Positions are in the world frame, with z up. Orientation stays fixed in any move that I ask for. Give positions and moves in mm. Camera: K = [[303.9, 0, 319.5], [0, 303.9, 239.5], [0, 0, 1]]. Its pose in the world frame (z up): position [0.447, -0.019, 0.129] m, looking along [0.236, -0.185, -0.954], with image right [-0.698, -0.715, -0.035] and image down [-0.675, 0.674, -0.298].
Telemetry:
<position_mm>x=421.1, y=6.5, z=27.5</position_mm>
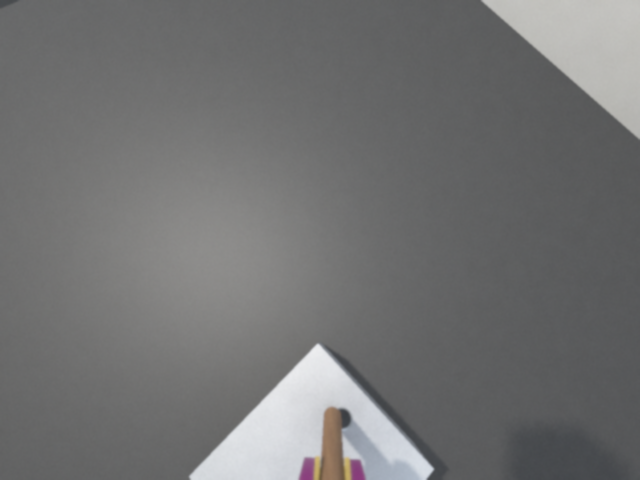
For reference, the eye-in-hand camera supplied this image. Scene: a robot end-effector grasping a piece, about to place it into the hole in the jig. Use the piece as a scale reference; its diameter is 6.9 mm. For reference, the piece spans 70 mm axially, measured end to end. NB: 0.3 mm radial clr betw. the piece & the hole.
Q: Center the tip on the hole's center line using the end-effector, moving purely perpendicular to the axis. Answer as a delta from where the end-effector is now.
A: x=-4.9, y=-1.0, z=0.0
